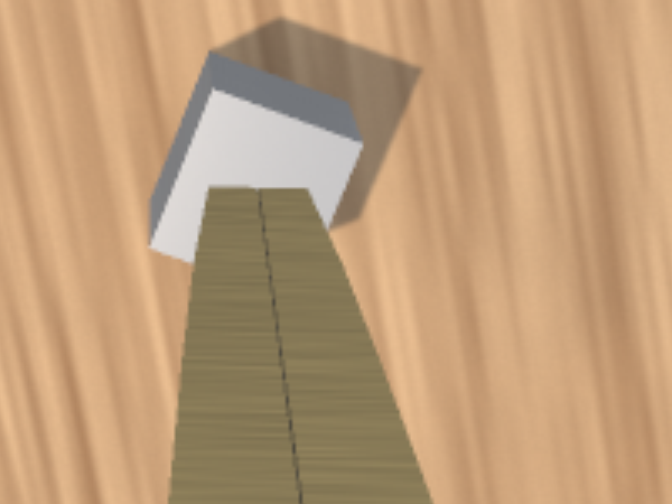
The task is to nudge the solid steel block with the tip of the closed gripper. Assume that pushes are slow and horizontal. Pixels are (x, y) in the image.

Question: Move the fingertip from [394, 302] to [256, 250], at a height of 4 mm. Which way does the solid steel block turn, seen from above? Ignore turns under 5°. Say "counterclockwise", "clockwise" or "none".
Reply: clockwise
